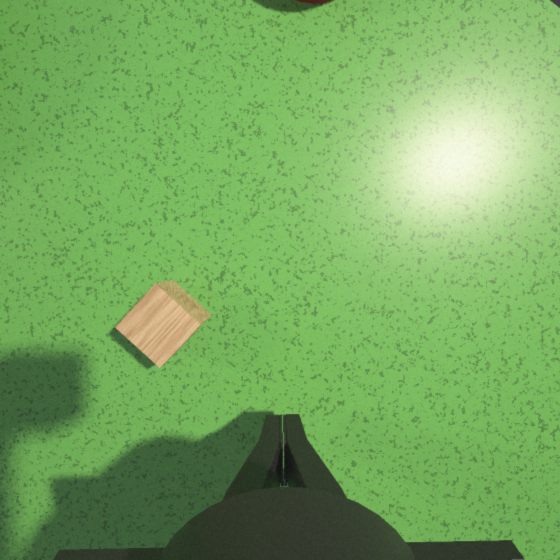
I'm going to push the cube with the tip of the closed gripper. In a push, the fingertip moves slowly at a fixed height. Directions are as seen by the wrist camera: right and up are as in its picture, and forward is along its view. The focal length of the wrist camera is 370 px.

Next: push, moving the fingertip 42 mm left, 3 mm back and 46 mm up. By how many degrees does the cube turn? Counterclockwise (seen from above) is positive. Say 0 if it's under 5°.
43

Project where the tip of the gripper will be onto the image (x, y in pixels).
(177, 321)

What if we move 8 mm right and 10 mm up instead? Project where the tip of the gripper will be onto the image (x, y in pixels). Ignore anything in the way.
(303, 410)

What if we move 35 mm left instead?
(196, 434)

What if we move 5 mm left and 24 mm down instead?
(271, 493)
